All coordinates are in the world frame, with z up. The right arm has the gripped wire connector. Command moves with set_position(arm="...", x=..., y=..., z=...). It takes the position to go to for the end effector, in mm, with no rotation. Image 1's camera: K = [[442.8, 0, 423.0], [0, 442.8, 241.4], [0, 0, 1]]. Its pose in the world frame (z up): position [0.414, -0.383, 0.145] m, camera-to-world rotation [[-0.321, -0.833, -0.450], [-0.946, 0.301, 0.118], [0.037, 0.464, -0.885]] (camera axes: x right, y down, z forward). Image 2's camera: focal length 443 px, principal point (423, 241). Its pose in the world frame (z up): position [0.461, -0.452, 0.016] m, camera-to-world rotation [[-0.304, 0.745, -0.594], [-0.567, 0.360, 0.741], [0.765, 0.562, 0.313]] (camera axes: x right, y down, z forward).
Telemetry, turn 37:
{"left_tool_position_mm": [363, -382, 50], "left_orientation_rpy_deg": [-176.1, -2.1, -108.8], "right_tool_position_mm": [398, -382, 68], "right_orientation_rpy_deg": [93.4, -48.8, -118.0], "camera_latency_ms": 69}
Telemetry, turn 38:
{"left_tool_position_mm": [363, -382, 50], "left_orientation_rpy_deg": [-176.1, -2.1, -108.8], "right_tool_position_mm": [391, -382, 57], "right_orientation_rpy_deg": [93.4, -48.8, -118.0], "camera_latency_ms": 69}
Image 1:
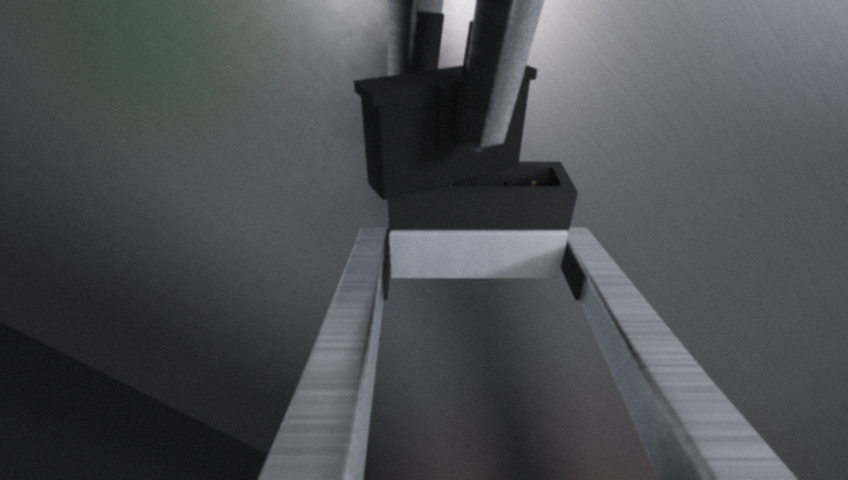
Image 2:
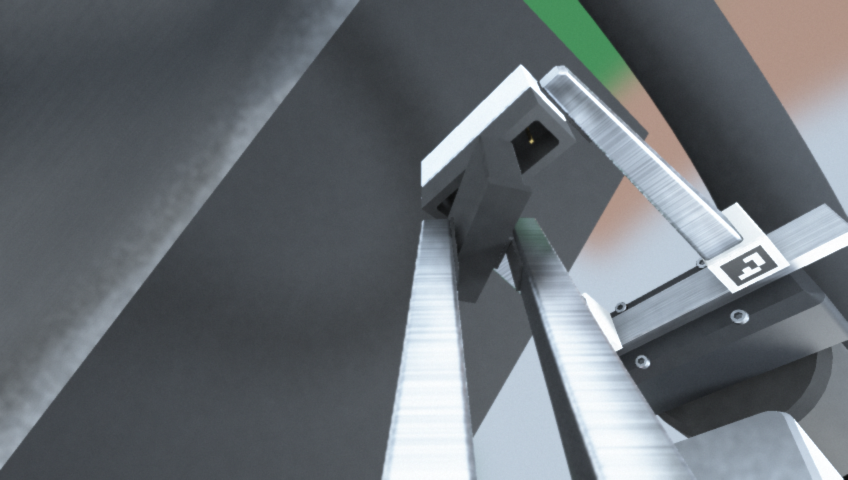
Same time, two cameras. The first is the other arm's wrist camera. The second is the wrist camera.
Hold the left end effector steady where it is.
set_position(arm="left", x=363, y=-382, z=50)
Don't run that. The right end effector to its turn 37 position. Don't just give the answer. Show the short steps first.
Now at [391, -382, 57]
Move by [7, 0, 11]
x: 391 + 7 = 398
y: -382 + 0 = -382
z: 57 + 11 = 68
Answer: set_position(arm="right", x=398, y=-382, z=68)
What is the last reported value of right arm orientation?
[93.4, -48.8, -118.0]
